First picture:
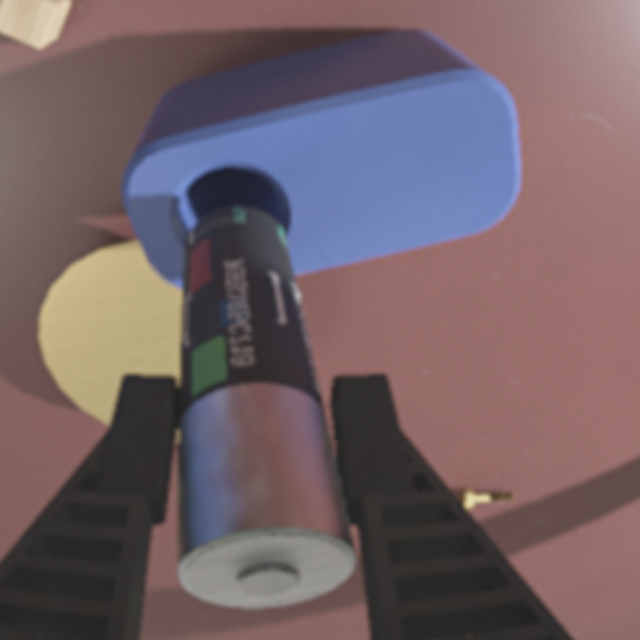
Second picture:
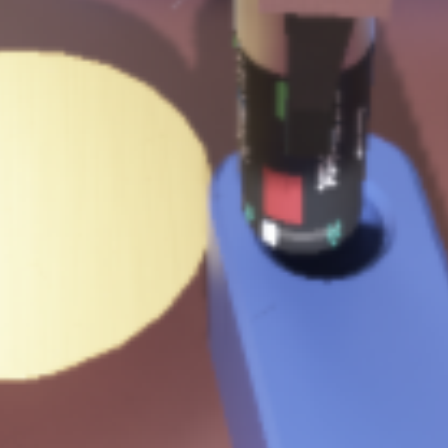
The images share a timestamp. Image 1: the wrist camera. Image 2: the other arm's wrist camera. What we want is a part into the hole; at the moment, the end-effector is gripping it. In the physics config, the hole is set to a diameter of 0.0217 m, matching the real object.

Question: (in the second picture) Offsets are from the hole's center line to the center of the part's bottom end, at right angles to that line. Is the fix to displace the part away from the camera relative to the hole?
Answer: Yes
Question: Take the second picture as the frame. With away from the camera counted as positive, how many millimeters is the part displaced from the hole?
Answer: -1.4 mm
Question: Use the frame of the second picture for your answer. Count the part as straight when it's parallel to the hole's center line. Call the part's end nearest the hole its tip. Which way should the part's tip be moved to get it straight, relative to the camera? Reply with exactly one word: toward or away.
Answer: toward
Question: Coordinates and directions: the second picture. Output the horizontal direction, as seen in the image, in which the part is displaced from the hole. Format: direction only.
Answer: left
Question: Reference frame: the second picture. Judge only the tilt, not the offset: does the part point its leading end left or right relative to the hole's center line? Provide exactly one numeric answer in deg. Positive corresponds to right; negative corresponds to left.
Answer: 2
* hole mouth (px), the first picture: [230, 217]
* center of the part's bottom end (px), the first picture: [235, 250]
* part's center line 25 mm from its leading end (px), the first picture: [243, 331]
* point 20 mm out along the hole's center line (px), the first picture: [226, 269]
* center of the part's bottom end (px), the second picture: [302, 202]
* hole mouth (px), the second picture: [324, 221]
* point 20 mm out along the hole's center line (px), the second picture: [330, 148]
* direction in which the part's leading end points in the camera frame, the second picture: [-0.05, 0.60, 0.80]
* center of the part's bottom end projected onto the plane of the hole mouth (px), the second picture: [300, 226]
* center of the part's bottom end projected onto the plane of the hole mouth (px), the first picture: [236, 234]
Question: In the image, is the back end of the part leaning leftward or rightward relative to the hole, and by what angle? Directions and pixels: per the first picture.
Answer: Rightward, 4°
